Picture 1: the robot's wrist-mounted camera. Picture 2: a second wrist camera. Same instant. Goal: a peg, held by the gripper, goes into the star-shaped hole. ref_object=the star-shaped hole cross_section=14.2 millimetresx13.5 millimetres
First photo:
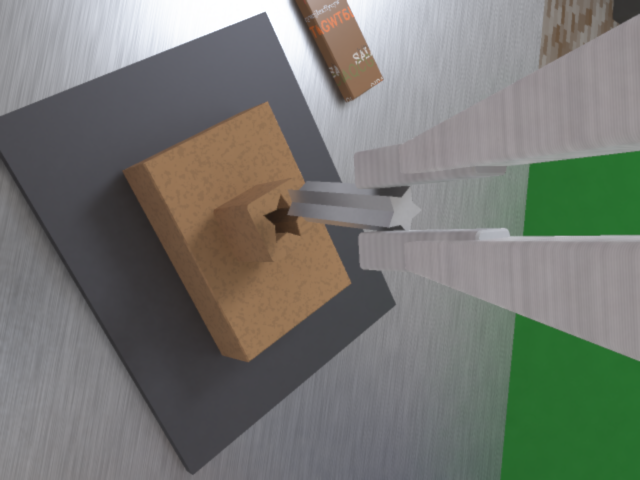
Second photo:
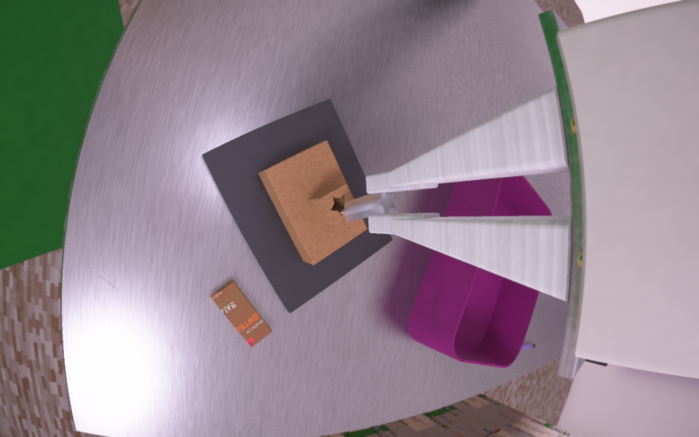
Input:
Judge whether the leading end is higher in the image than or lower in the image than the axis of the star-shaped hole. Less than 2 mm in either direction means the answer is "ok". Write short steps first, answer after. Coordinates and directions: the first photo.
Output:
Leading end at (301, 201), star-shaped hole at (285, 219)
Gap along the axis ≈ 9.7 mm
Pushed straight in, it lands at (283, 204)
Its miss has a component of 15.3 px up in the image
Scale that way ≈ 3.32 px/mm
Offset = 15.3 / 3.32 = 4.6 mm
So: Higher
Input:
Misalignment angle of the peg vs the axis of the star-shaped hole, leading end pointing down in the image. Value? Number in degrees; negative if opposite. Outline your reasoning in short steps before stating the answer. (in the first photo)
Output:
Leading end at (301, 201)
30 mm back along its center line: (372, 208)
If it were straight, that would be at (368, 192)
The difference has a component of 16.0 px down in the image
At about 3.99 px/mm, that's 16.0 / 3.99 = 4.0 mm
Its tail end leans asin(4.0 / 30) = 8° that way, so its leading end points up in the image
So: -8
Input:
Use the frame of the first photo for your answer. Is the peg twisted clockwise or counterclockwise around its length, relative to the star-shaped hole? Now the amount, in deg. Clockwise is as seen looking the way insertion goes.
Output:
Clockwise, 25°
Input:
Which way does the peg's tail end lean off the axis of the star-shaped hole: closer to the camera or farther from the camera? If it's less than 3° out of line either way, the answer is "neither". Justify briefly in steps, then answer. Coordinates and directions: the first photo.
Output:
Leading end at (301, 201)
30 mm back along its center line: (372, 208)
If it were straight, that would be at (368, 192)
The difference has a component of 3.3 px farther from the camera
At about 3.04 px/mm, that's 3.3 / 3.04 = 1.1 mm
Its tail end leans asin(1.1 / 30) = 2° that way, so its leading end points closer to the camera
So: neither
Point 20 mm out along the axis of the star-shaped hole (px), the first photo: (324, 215)
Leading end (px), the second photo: (348, 211)
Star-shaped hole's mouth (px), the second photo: (340, 204)
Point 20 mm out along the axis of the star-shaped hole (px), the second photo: (357, 204)
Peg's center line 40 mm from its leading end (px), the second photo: (385, 202)
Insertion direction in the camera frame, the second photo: [-0.50, -0.03, 0.86]
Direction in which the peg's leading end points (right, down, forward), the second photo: [-0.46, 0.10, 0.88]
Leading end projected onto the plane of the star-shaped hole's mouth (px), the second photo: (340, 211)
